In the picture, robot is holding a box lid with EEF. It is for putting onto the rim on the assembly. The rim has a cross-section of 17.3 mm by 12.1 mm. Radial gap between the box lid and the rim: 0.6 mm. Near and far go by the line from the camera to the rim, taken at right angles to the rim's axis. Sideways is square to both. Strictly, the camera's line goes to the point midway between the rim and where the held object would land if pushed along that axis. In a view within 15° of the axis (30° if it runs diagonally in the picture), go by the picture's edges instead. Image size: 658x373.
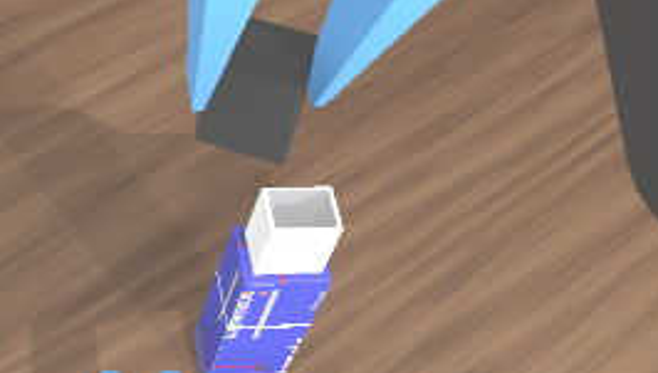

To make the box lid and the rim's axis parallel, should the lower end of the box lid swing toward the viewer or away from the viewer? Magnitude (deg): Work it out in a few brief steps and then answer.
Lower end at (248, 128)
20 mm back along its center line: (257, 71)
If it were straight, that would be at (267, 71)
The difference has a component of 3.0 px toward the viewer
At about 3.38 px/mm, that's 3.0 / 3.38 = 0.9 mm
Its top leans asin(0.9 / 20) = 3° that way, so its lower end points away from the viewer
Answer: 3 degrees toward
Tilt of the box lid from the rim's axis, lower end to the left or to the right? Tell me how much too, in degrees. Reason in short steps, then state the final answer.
Lower end at (248, 128)
20 mm back along its center line: (257, 71)
If it were straight, that would be at (267, 71)
The difference has a component of 9.3 px to the left
At about 4.65 px/mm, that's 9.3 / 4.65 = 2.0 mm
Its top leans asin(2.0 / 20) = 6° that way, so its lower end points to the right
Answer: 6 degrees right
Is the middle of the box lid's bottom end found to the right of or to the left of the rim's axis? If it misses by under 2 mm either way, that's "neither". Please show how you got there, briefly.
Lower end at (248, 128), rim at (302, 208)
Gap along the axis ≈ 14.4 mm
Pushed straight on, it lands at (235, 165)
Its miss has a component of 77.9 px to the left
Scale that way ≈ 4.26 px/mm
Offset = 77.9 / 4.26 = 18.3 mm
Answer: Left
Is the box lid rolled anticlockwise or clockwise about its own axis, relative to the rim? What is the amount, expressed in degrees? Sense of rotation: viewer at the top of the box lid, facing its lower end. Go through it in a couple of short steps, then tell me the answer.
Across its lower end, its midline runs from (205, 115) to (292, 141)
Matched to the rim, that would run from (203, 131) to (292, 124)
So it's rolled about 27° clockwise
Answer: 27 degrees clockwise
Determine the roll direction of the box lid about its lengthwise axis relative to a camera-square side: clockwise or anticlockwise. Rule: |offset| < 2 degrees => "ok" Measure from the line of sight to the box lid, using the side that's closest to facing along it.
Clockwise
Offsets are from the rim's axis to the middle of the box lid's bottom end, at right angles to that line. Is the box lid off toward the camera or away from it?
away
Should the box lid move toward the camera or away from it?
toward
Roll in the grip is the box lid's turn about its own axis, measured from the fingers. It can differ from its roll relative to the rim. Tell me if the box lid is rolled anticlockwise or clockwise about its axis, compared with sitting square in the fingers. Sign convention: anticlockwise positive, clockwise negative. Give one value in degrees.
-27
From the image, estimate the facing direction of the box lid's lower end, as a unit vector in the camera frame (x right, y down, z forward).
[-0.03, 0.63, 0.78]
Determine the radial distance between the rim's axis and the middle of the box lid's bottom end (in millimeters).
18.9
